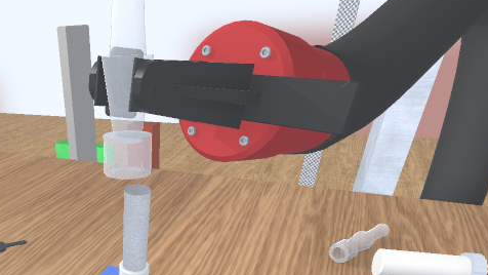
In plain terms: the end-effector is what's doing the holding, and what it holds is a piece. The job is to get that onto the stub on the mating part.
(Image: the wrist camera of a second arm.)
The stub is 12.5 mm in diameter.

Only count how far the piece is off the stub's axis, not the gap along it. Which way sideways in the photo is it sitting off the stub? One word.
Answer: left
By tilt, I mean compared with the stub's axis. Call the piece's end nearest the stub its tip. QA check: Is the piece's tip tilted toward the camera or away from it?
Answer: The tip is tilted 7° toward the camera.
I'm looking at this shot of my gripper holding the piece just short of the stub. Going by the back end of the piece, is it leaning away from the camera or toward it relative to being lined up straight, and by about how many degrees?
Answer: Away from the camera, 7°
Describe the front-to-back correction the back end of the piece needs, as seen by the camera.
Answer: Leaning toward the camera
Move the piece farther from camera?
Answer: Yes
